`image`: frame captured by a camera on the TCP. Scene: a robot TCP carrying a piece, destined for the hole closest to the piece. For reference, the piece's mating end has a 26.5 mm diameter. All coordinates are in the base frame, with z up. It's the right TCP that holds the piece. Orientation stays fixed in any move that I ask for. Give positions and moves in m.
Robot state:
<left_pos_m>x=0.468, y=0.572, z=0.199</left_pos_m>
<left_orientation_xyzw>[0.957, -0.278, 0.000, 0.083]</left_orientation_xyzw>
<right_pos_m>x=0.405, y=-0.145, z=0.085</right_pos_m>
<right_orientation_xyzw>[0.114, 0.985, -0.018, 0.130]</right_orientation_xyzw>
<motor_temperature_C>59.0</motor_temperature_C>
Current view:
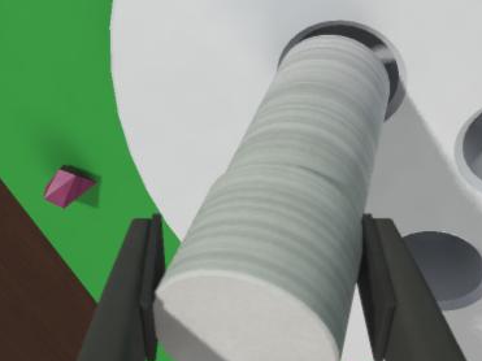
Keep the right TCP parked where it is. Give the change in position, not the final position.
x=0.000, y=0.000, z=0.000

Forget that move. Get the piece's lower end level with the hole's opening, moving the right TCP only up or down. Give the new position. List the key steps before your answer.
Now at x=0.405, y=-0.145, z=0.085
Move by x=0.000, y=0.000, z=-0.003
x: 0.405 + 0.000 = 0.405
y: -0.145 + 0.000 = -0.145
z: 0.085 - 0.003 = 0.082
So: x=0.405, y=-0.145, z=0.082

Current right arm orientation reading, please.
[0.114, 0.985, -0.018, 0.130]
